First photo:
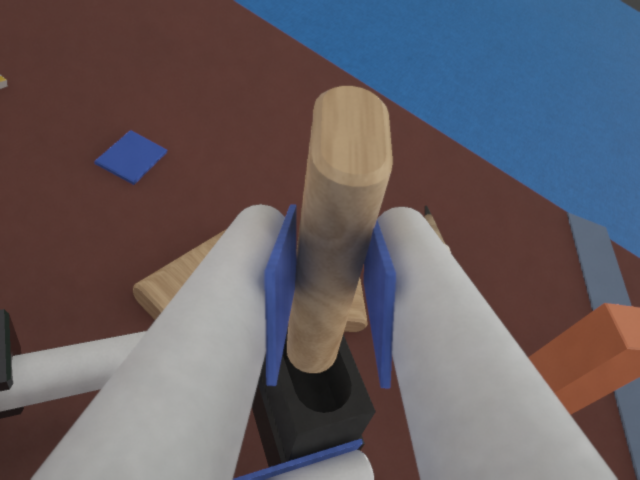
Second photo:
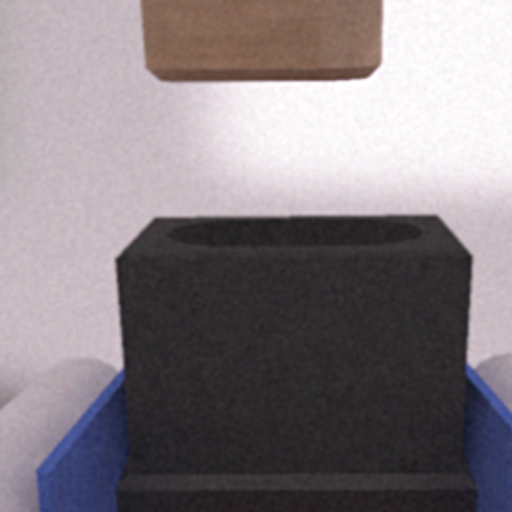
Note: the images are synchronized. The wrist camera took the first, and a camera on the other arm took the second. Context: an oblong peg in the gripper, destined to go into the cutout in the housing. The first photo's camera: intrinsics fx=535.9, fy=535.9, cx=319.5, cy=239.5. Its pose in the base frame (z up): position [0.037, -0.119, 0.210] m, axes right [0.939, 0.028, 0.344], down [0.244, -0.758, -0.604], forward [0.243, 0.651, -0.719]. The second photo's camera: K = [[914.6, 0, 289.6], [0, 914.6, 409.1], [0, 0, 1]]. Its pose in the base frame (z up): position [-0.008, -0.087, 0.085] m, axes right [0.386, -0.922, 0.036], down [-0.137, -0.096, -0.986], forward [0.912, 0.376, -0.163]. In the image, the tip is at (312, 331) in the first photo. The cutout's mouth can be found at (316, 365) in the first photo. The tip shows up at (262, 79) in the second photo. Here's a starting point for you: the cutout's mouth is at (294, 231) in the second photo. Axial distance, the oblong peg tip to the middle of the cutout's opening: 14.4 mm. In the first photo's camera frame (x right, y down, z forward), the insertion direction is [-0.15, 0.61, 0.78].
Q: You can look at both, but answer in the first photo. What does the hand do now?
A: Tilt the oblong peg's rear end 2° right, pivoting on its tip. Twist it 21° counterclockwise, as seen from its rear end. Move the oblong peg 3.4 mm right and 1.1 mm closer to the camera. Then guide it straight in.
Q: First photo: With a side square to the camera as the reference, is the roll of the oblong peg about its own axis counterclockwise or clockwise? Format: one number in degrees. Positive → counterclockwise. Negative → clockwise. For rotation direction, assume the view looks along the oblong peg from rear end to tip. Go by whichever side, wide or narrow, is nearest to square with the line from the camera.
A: 8
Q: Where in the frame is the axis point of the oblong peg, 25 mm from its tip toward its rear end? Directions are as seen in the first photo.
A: (323, 274)
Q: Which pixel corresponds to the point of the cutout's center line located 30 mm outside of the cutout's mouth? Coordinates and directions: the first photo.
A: (334, 306)
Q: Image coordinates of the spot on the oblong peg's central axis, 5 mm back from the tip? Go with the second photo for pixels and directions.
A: (260, 20)
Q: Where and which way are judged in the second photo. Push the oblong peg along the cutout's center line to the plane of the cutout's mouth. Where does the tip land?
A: (265, 235)
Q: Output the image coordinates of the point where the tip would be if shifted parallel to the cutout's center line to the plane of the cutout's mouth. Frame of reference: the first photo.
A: (305, 357)
